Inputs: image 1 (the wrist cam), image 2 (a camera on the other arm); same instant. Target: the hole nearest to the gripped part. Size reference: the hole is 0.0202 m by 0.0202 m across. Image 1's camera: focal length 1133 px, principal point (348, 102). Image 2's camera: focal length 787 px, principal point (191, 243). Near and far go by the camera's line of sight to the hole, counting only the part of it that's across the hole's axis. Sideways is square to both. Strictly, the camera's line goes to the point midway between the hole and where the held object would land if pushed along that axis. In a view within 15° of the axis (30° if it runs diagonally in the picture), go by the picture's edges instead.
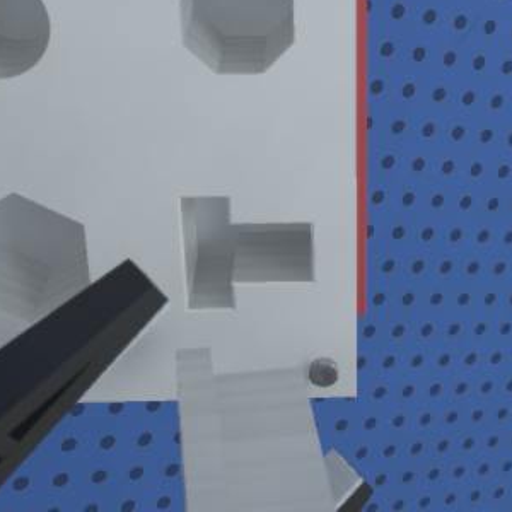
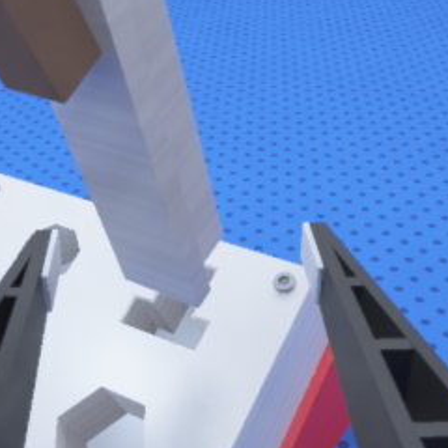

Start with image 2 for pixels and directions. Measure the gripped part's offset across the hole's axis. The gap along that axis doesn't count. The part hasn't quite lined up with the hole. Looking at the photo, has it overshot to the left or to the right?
It has overshot to the right.
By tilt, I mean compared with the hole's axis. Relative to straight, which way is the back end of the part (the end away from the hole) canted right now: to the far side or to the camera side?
Far side
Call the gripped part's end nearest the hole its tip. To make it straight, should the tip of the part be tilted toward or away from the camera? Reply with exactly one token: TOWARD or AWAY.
AWAY
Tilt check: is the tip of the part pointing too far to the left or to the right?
left
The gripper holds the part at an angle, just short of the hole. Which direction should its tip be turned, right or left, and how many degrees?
Right, 8 degrees
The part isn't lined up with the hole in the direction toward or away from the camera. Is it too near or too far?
Too near
